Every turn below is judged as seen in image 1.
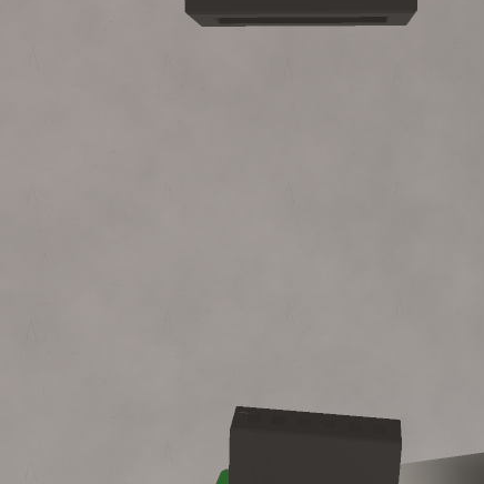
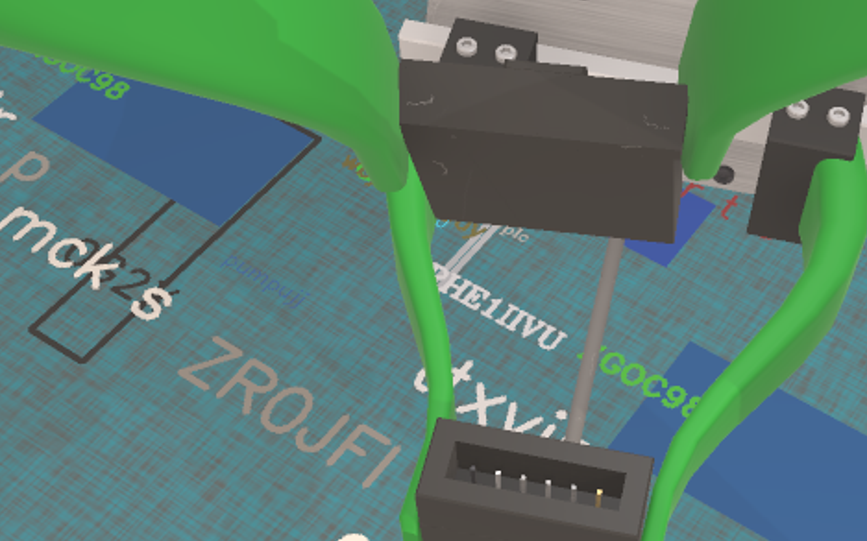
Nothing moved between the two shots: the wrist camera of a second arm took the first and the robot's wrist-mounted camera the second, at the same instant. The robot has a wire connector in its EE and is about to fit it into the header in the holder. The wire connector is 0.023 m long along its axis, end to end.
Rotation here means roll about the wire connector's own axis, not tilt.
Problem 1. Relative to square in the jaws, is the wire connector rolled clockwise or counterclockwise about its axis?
Counterclockwise
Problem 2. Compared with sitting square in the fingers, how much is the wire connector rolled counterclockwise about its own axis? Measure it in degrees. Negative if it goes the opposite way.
11
